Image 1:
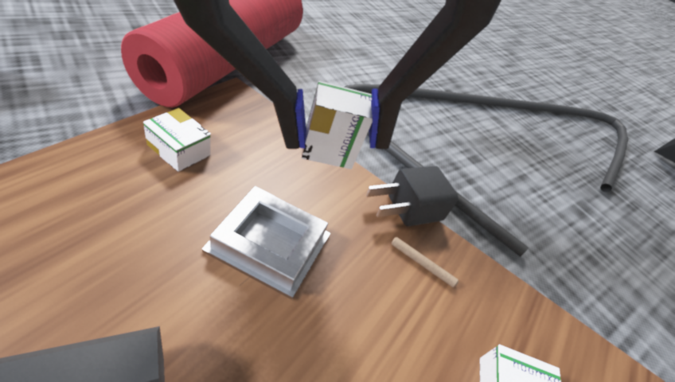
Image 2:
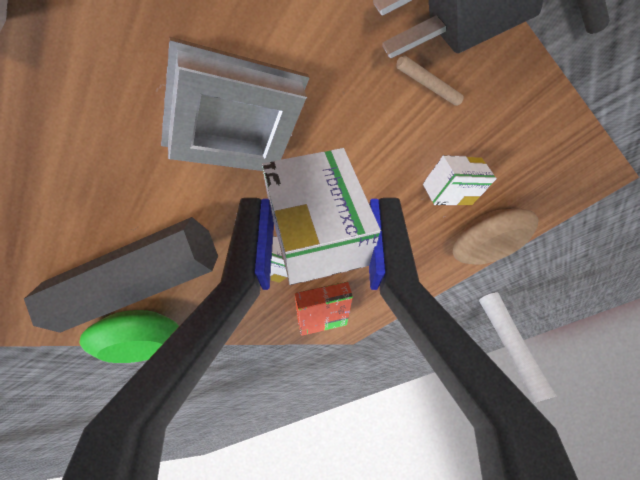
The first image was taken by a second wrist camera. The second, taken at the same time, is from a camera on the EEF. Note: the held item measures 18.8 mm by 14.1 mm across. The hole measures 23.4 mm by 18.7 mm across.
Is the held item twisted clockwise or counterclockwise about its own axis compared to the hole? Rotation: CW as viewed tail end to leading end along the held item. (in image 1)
counterclockwise
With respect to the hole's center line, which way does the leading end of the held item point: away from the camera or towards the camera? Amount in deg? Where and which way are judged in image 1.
away, 1°
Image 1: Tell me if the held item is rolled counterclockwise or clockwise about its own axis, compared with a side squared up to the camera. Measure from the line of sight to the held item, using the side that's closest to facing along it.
counterclockwise
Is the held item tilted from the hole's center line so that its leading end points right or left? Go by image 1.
left
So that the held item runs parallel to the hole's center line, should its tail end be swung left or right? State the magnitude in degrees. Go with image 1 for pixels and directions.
left, 2°
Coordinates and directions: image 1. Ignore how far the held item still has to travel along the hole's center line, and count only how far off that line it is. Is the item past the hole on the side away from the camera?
Yes
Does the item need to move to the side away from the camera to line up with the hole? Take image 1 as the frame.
No
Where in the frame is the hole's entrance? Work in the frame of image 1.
(272, 228)
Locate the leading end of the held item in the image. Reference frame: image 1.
(327, 151)
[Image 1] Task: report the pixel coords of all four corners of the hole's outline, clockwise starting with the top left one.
(259, 201), (307, 226), (286, 258), (235, 231)
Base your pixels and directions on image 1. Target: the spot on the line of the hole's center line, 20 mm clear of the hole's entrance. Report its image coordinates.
(278, 196)
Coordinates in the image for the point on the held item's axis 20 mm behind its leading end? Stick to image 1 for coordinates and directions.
(342, 108)
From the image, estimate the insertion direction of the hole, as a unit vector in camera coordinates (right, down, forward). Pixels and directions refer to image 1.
[-0.24, 0.67, 0.71]
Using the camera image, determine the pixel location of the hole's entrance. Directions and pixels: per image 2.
(235, 129)
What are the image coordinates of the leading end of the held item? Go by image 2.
(304, 176)
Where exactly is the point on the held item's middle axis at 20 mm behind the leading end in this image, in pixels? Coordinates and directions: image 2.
(327, 245)
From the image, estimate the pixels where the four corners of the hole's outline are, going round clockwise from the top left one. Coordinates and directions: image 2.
(201, 96), (279, 112), (263, 157), (193, 146)
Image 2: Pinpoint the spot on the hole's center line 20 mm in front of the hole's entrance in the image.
(243, 175)
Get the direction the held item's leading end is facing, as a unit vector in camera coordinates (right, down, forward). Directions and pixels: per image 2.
[-0.27, -0.81, 0.51]
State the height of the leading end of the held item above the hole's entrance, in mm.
36.0 mm
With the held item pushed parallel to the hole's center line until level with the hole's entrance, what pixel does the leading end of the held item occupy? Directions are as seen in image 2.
(278, 89)
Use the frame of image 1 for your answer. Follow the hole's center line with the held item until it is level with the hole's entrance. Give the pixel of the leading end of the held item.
(309, 211)
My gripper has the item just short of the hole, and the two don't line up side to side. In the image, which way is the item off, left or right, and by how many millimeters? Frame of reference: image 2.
Right, 15.3 mm
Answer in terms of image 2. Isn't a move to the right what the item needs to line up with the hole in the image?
No
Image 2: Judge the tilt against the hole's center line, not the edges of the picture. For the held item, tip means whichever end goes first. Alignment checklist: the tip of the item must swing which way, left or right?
right
